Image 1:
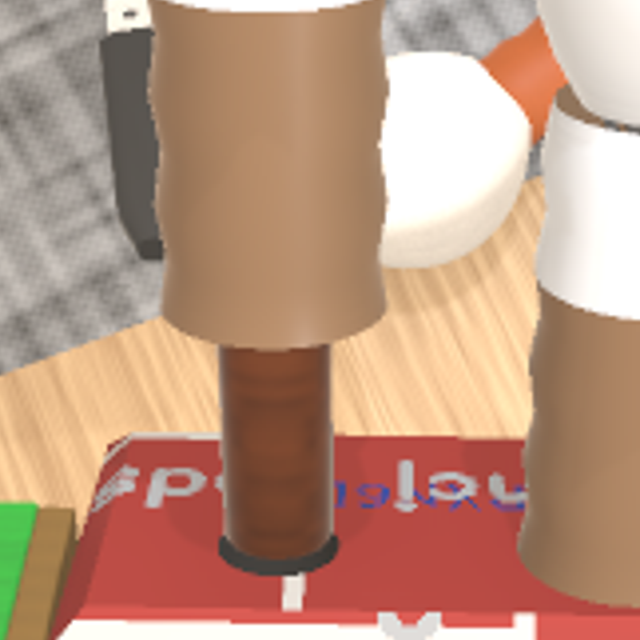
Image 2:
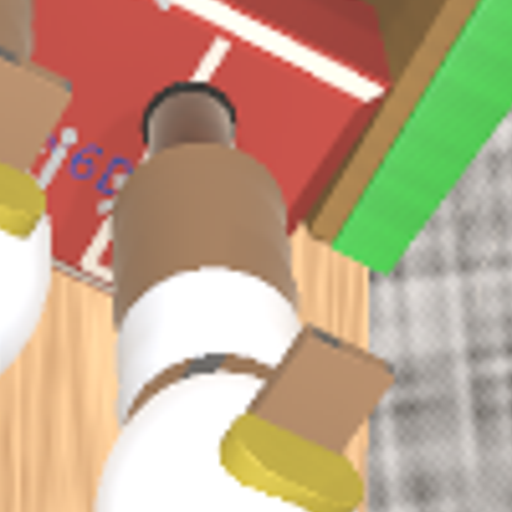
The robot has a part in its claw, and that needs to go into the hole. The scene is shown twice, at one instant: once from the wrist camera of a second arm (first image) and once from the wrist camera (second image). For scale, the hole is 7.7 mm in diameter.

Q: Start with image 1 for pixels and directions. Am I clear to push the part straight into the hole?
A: Yes. It's lined up and straight, so slide it straight in.
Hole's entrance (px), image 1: (278,545)
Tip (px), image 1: (279,533)
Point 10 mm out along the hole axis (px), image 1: (276,399)
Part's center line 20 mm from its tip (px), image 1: (272,224)
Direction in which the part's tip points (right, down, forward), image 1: [-0.01, 0.86, 0.51]
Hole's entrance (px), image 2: (189,125)
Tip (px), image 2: (189,129)
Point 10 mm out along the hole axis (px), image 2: (194,184)
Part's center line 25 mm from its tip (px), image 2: (203,289)
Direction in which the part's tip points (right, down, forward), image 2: [0.02, -0.65, 0.76]
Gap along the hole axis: 1 mm
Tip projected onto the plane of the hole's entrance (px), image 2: (189,124)
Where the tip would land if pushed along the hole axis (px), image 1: (279,545)

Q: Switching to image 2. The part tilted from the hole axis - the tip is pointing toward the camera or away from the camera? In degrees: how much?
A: 0 degrees
